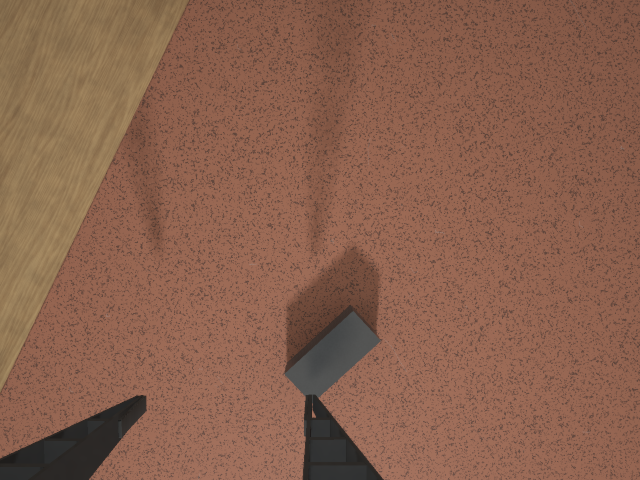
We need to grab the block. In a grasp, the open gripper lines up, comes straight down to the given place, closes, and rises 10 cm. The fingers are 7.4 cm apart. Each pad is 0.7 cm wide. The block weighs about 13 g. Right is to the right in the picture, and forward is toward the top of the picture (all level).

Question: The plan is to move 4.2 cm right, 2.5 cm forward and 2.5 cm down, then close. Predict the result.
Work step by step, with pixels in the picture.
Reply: Open fingertips: [247, 332] and [384, 331]
Their height above the table: 0.6 cm
Way in: clear.
The fingers overlap it by 0.9 cm from their tips.
Width at the pads: 2.8 cm
Once gripped, the pads press on it about 10° from head-on.
Weight: about 13 g
Center of mass: [332, 352], 1.4 cm horizontally from the middle of where it's gripped
The pads can hold that.
Answer: It's held firmly, and lifts cleanly.

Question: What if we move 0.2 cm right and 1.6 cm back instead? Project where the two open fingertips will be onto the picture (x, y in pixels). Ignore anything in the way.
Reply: [152, 436] and [310, 435]
